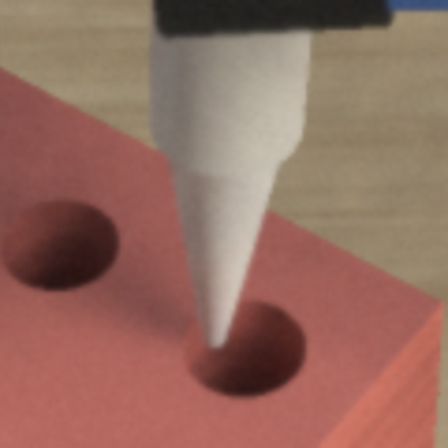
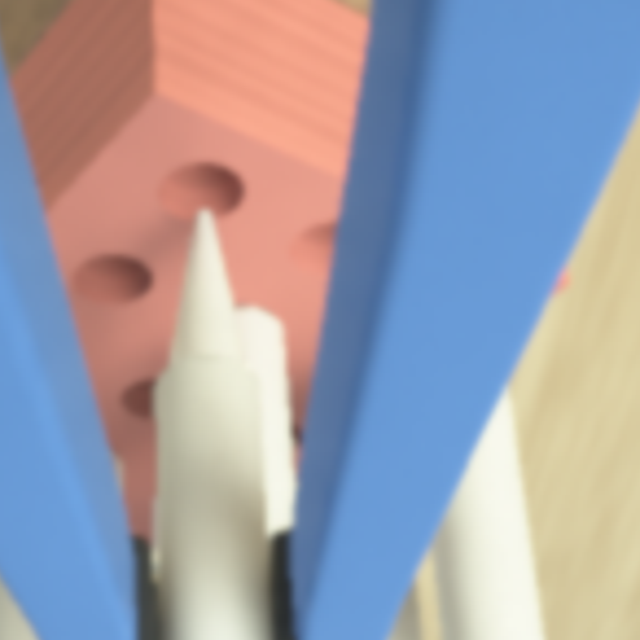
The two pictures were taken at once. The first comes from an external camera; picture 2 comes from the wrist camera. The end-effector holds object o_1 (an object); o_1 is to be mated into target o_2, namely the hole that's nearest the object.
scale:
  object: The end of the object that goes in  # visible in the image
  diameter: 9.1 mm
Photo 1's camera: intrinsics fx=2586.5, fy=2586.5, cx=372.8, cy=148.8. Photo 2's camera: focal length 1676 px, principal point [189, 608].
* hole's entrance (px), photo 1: [244, 348]
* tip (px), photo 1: [213, 338]
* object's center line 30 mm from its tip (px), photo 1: [228, 73]
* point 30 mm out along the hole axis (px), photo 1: [237, 89]
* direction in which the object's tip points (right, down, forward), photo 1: [-0.08, 0.69, 0.72]
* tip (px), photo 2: [203, 216]
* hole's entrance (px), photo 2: [201, 192]
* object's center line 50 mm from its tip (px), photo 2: [214, 586]
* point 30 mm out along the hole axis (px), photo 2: [212, 412]
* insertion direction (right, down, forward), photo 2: [-0.03, -0.89, 0.45]
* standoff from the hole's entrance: 1 mm
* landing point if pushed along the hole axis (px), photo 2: [202, 206]
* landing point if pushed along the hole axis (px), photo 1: [214, 349]
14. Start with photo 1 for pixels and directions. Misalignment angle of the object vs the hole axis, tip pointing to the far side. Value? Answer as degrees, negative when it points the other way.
-1
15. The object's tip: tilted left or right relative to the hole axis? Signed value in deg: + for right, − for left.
-4
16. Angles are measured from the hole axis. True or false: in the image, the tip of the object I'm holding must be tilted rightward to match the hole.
True
